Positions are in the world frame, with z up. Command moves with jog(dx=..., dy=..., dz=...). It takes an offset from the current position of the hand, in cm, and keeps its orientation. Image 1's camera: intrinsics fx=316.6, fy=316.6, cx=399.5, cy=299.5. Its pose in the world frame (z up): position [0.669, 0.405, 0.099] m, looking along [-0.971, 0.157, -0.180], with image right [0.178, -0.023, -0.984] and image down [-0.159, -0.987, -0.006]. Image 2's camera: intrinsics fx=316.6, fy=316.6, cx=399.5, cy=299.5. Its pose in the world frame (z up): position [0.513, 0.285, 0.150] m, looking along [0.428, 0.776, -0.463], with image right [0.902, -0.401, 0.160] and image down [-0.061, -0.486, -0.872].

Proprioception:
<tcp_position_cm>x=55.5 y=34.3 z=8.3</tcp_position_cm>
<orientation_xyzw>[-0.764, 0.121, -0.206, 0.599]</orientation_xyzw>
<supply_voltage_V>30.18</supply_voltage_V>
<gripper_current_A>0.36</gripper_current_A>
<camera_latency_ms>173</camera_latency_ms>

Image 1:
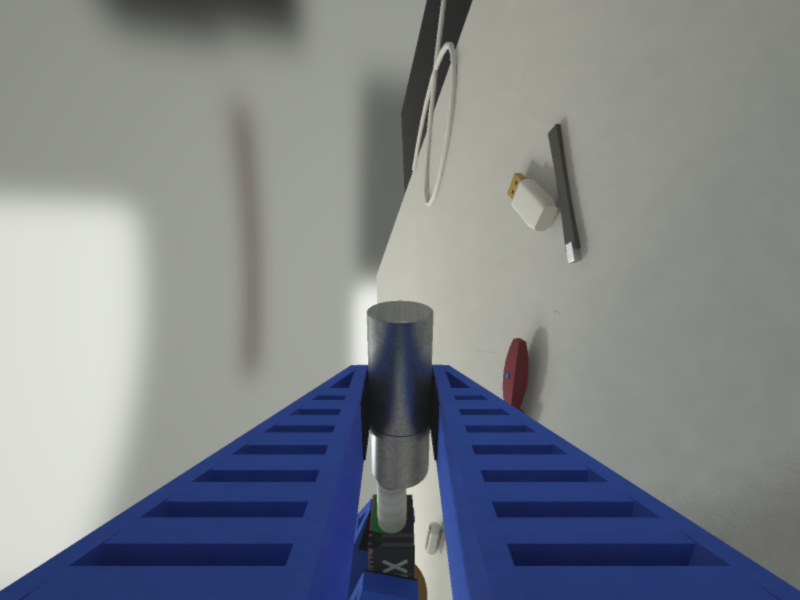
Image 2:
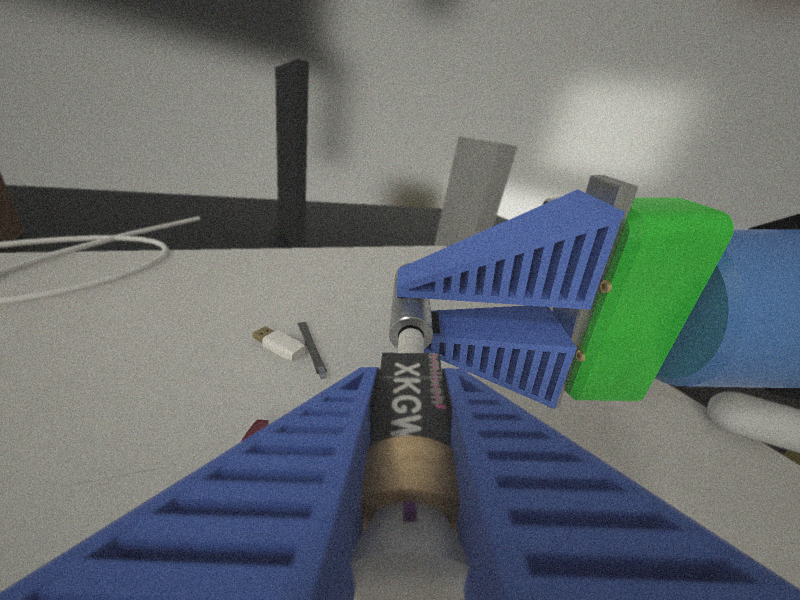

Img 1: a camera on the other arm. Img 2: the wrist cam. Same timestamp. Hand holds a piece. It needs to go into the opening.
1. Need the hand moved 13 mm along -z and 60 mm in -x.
jog(dx=-6.0, dy=0.0, dz=-1.3)
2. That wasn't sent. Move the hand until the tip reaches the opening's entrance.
jog(dx=0.2, dy=0.4, dz=-0.2)
